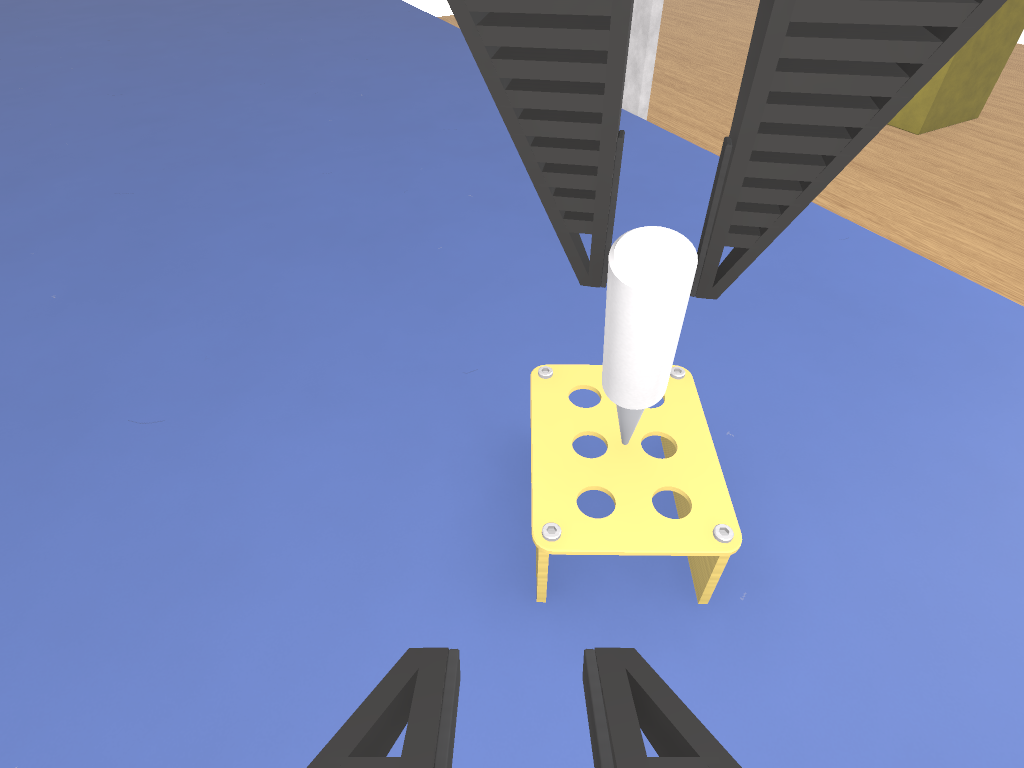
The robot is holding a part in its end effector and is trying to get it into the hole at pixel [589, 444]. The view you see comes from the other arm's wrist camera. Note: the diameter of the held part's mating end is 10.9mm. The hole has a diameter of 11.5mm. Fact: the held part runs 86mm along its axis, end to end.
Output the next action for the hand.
Swing the part's tail end 17° away from the camera, pivoting on its tip. Move the part 10.9 mm left and 3.2 mm toward the camera. Then slide it straight in.

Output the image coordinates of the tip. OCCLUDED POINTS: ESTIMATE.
(625, 441)

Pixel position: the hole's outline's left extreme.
(572, 441)

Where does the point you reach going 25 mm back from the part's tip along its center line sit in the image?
(630, 404)

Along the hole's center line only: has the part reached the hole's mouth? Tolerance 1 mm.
Yes

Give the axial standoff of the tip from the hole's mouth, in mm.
0.5

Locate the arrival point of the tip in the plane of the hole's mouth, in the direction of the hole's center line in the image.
(624, 442)

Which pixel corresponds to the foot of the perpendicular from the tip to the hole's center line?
(590, 443)

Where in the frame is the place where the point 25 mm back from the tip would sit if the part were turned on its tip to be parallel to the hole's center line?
(635, 385)

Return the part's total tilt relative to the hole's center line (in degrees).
17
